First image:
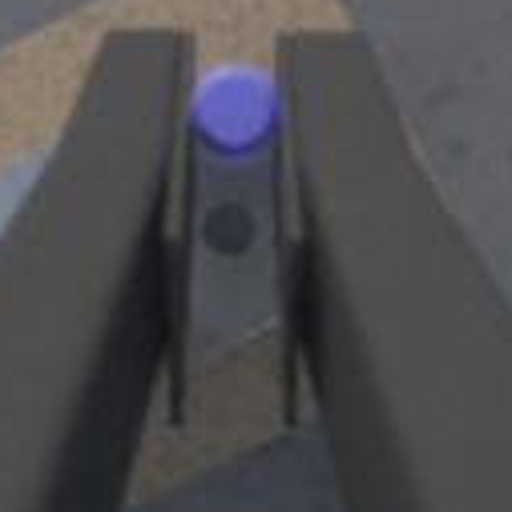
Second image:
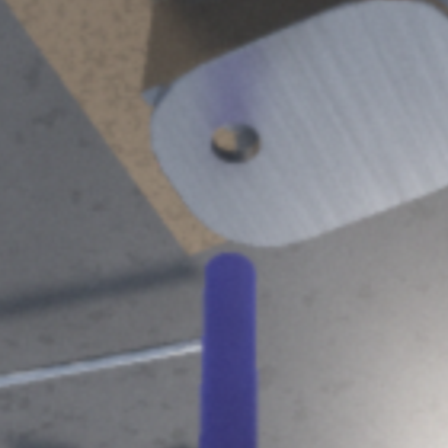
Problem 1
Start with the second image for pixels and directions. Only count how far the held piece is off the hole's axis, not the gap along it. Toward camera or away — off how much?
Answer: 14 mm away from the camera.
